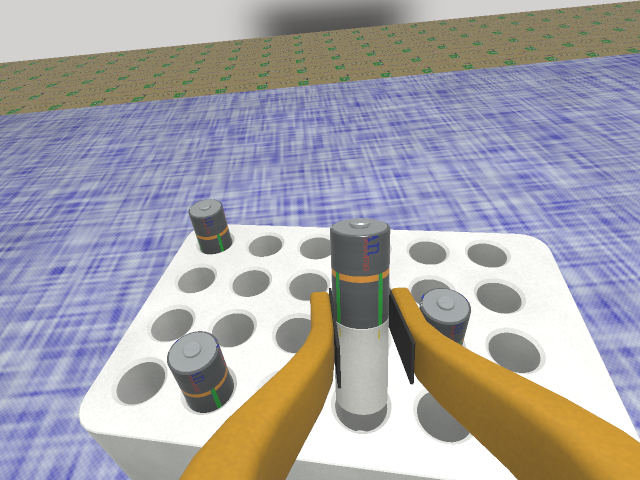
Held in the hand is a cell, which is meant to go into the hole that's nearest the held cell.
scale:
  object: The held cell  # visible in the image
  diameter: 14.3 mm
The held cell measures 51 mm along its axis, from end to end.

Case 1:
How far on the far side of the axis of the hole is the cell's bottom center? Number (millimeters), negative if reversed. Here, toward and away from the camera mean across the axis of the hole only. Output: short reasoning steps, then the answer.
Bottom at (361, 396), hole at (360, 403)
Gap along the axis ≈ 3.7 mm
Pushed straight in, it lands at (361, 403)
Its miss has a component of 0.0 px closer to the camera
Scale that way ≈ 3.32 px/mm
Offset = 0.0 / 3.32 = 0.0 mm
Answer: 0.0

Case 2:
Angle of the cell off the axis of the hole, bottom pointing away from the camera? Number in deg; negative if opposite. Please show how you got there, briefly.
If it were straight, the cell would be seen about 30° from end-on
It's seen about 49° from end-on
Its top leans 49 - 30 = 19° farther from the camera, so its bottom points closer to the camera
Answer: -19
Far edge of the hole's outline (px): (360, 380)
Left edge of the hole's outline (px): (334, 402)
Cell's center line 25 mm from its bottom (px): (360, 318)
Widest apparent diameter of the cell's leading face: 51 px
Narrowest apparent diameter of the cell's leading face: 36 px
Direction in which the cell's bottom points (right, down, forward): [0.05, 0.94, 0.33]
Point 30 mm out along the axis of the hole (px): (360, 338)
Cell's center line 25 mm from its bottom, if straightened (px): (361, 341)
